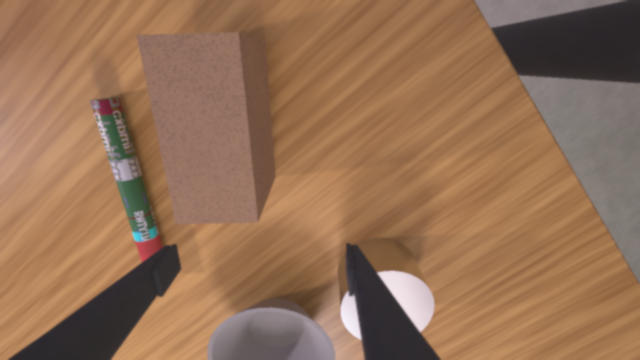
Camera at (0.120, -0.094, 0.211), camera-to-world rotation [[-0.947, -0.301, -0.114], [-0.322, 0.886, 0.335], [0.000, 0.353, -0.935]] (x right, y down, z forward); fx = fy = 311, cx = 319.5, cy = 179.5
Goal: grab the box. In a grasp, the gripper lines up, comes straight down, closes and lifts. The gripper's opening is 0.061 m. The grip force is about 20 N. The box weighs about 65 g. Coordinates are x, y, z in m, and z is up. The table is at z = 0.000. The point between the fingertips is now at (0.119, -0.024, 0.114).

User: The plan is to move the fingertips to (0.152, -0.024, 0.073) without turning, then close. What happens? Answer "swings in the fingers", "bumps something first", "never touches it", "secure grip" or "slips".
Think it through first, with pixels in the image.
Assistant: Open fingertips: (146, 187) and (273, 187)
Their height above the table: 0.073 m
Way in: clear.
Between the pads: nothing. They close 0.004 m short of it.
Answer: never touches it
